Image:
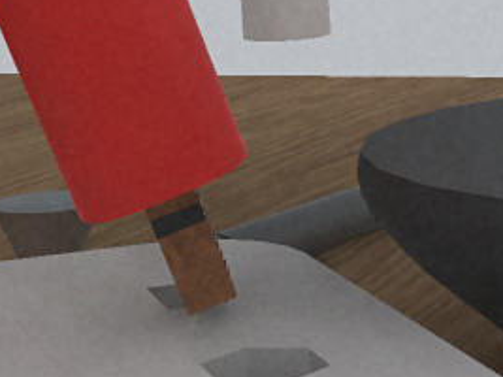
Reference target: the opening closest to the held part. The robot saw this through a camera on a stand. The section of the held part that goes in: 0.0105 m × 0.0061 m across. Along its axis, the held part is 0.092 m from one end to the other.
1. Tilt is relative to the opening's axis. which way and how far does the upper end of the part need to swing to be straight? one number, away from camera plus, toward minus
+6°
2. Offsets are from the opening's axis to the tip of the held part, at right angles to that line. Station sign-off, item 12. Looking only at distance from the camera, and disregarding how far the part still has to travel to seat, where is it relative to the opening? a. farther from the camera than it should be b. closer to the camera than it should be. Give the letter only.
b
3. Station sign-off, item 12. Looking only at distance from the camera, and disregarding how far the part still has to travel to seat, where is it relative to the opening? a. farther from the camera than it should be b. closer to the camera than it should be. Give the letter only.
b
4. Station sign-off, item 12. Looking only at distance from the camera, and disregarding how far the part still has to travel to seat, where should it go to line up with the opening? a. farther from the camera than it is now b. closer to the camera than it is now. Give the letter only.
a
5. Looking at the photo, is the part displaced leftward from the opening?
No
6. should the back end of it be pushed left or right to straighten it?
right
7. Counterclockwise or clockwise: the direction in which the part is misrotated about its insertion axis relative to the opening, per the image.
clockwise
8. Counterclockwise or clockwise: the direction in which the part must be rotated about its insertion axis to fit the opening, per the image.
counterclockwise
